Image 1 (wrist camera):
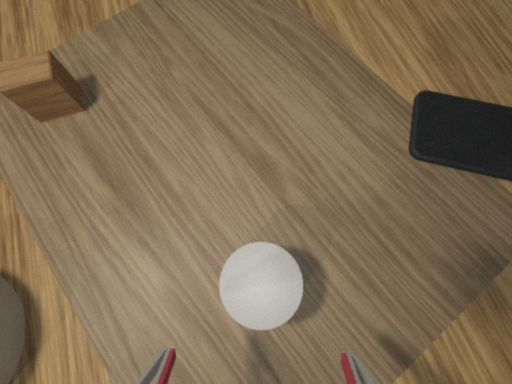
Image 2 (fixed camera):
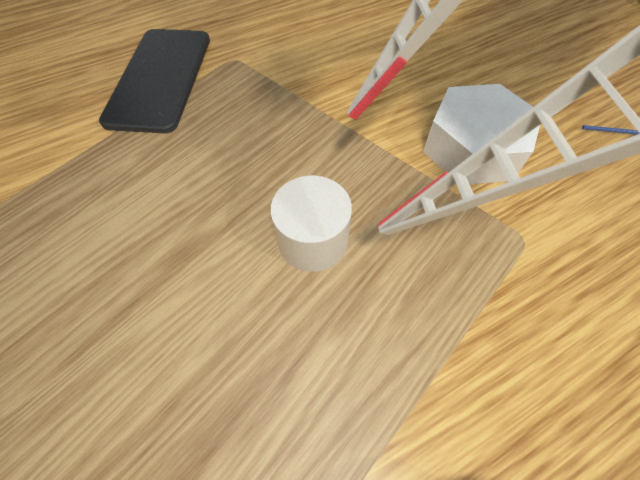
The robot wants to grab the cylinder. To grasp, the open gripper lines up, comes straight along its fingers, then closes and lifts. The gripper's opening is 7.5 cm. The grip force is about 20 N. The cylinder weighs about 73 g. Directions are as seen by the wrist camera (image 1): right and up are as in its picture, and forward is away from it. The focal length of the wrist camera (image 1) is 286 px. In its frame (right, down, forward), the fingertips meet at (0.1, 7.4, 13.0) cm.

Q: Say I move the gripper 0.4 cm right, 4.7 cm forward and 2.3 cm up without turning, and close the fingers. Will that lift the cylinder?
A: Yes.

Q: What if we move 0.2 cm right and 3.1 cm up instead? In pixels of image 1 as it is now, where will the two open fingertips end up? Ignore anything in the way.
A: (180, 284) and (345, 288)

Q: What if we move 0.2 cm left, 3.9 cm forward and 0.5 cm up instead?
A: (191, 307) and (317, 310)

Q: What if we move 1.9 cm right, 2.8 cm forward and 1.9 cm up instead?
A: (224, 290) and (360, 293)

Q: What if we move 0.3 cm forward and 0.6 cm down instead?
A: (177, 360) and (338, 365)
